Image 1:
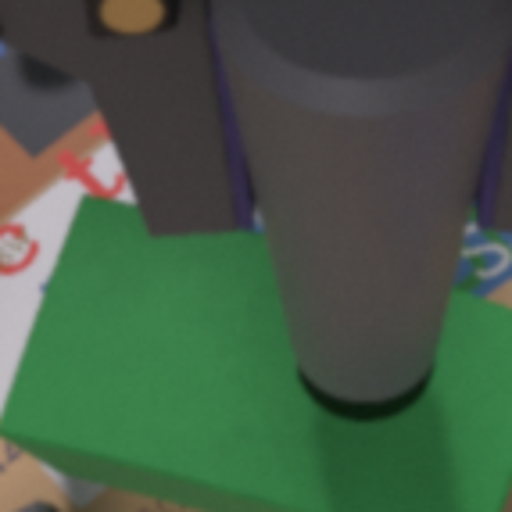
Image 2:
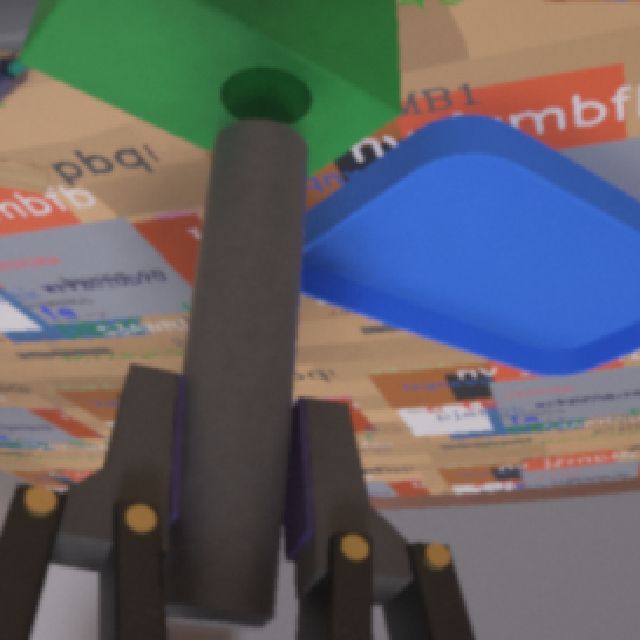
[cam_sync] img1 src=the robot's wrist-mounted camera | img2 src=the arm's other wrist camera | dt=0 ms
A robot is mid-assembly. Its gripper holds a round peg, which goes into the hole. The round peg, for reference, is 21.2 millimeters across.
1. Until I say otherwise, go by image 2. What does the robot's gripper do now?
It's lined up and straight, so guide it straight in.
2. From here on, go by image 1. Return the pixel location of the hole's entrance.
(365, 357)
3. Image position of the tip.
(365, 336)
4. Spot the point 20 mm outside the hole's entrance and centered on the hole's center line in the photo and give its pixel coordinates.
(365, 323)
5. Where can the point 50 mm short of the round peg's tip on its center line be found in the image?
(365, 219)
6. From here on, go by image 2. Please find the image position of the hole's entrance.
(266, 98)
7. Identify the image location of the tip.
(261, 142)
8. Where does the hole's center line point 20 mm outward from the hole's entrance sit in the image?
(259, 168)
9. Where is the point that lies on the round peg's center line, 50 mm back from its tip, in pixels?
(240, 352)
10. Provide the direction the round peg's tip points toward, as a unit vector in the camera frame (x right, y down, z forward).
[0.10, -0.83, 0.55]
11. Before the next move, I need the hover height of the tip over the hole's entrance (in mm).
12.9 mm
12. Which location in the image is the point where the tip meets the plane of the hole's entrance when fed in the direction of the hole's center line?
(266, 98)
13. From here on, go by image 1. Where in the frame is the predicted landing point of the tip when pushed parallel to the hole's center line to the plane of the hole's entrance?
(365, 357)
